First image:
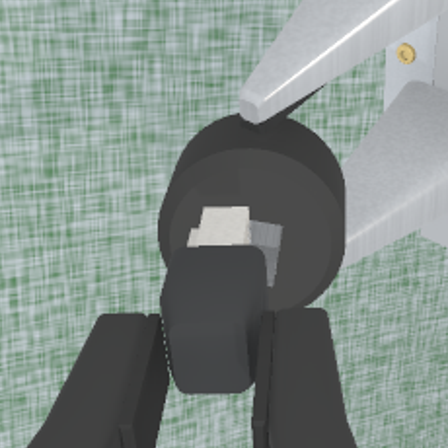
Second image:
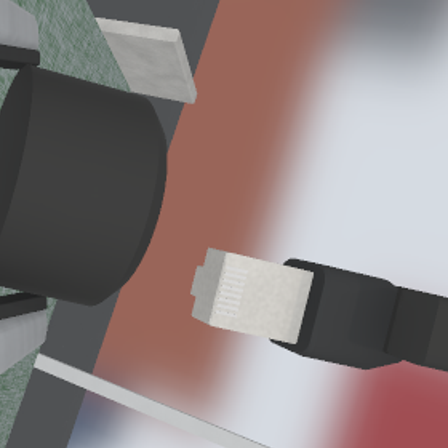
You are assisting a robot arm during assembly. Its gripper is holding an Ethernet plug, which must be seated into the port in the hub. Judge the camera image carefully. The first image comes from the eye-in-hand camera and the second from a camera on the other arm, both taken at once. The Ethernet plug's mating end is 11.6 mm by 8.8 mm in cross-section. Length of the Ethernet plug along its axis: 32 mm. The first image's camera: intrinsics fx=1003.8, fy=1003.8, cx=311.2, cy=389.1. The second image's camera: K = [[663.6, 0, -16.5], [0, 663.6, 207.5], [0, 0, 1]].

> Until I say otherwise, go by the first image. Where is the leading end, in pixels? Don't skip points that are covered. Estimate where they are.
[229, 241]
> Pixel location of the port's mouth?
[258, 253]
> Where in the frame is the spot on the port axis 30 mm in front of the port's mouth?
[243, 347]
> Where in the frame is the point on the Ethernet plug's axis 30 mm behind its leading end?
[211, 349]
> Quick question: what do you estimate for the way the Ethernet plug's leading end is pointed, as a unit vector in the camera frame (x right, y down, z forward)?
[0.01, -0.57, 0.82]
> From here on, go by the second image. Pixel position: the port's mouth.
[129, 194]
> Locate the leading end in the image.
[208, 285]
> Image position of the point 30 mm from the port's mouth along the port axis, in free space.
[306, 238]
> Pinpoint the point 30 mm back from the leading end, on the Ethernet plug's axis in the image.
[376, 323]
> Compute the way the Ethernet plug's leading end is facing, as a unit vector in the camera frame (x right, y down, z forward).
[-0.97, -0.22, -0.13]
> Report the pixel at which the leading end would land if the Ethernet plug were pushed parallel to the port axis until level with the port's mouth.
[107, 261]
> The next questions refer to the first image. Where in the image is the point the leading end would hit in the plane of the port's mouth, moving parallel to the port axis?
[239, 195]
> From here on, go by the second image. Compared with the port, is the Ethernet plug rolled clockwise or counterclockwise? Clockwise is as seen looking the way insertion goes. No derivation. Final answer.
counterclockwise
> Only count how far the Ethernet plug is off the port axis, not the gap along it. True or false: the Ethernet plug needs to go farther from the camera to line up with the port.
False
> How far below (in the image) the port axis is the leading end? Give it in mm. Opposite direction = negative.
10.7
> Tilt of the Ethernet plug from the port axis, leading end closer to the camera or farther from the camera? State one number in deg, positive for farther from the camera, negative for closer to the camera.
1
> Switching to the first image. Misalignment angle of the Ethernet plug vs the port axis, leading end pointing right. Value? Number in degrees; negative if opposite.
-1
